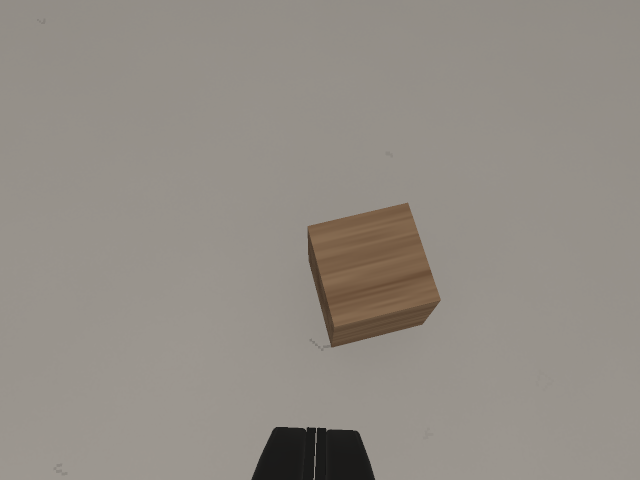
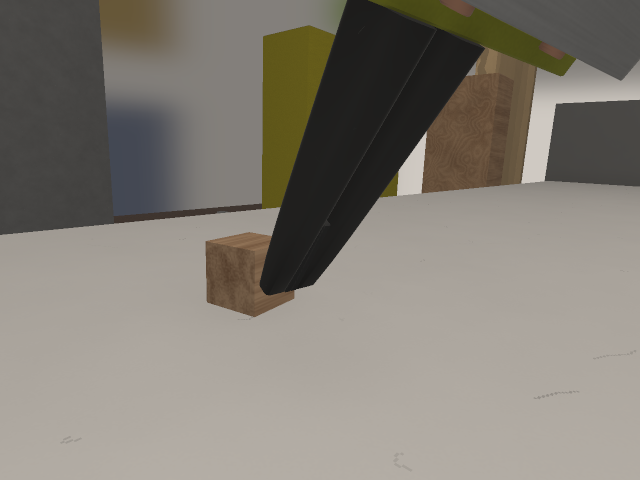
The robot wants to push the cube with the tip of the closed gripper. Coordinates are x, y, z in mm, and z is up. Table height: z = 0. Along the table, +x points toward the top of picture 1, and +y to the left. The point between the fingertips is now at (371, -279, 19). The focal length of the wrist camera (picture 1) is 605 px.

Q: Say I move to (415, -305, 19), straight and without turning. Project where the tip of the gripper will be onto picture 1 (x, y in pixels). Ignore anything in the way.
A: (425, 247)

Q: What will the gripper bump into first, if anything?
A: The cube

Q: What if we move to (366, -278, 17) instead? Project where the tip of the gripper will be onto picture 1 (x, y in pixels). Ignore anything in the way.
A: (310, 463)

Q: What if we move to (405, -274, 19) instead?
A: (296, 287)

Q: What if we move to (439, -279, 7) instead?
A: (316, 177)
